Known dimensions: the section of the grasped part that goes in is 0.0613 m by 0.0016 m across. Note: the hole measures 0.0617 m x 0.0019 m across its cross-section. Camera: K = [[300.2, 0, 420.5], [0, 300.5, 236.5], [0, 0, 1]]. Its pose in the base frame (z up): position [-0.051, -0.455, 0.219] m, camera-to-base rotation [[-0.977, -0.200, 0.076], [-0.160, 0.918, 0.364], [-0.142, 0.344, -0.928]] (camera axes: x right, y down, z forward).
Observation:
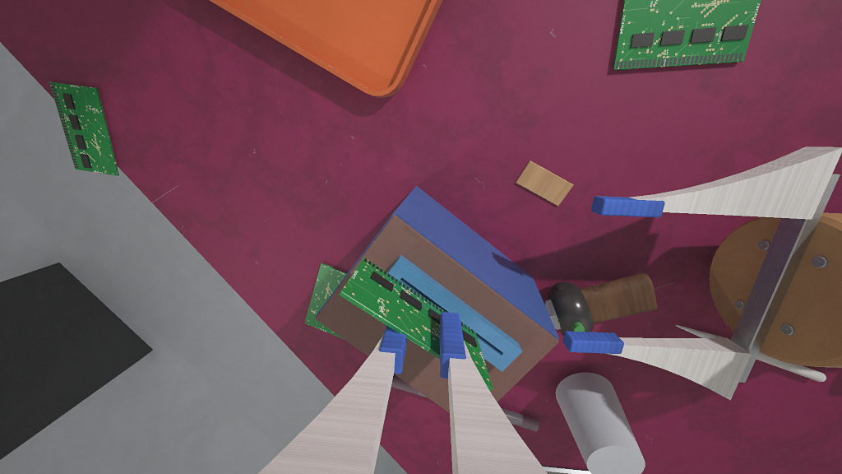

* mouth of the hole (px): (452, 317)
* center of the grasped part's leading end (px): (420, 296)
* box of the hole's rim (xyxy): [400, 278, 502, 354]
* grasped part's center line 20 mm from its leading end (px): (419, 318)
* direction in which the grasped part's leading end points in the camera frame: [0.01, -0.22, 0.97]
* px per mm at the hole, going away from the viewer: 1.9
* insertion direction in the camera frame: [0.05, -0.23, 0.97]
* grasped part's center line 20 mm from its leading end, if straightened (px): (417, 318)
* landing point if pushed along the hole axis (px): (420, 292)
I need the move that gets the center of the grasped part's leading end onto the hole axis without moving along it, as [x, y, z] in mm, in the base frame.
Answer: [-17.0, 9.6, 0.1]
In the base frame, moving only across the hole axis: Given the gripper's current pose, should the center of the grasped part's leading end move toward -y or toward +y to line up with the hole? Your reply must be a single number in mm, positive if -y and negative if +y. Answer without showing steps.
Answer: -9.6
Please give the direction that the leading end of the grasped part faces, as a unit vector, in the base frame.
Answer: [0.11, 0.15, -0.98]
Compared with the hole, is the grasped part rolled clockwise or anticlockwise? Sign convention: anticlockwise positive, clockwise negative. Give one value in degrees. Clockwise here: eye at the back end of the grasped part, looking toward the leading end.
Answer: 2
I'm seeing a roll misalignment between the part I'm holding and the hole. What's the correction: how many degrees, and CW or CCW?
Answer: 2° CW
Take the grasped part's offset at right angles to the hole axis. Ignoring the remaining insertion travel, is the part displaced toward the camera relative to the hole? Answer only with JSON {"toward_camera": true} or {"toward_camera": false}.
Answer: {"toward_camera": true}
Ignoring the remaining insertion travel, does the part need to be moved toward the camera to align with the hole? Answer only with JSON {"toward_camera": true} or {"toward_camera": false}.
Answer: {"toward_camera": false}
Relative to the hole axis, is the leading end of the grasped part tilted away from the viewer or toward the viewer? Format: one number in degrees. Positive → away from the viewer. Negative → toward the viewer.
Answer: 0
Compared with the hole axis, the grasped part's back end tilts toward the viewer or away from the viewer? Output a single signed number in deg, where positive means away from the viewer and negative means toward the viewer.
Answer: 0
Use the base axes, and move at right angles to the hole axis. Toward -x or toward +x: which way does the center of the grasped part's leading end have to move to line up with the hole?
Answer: -x
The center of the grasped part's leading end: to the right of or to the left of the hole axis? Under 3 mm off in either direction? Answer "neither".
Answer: left
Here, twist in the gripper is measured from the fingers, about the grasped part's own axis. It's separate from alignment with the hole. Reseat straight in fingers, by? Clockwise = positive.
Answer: -32°
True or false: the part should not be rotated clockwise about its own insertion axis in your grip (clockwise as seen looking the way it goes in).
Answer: True
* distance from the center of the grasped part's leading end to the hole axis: 19.5 mm
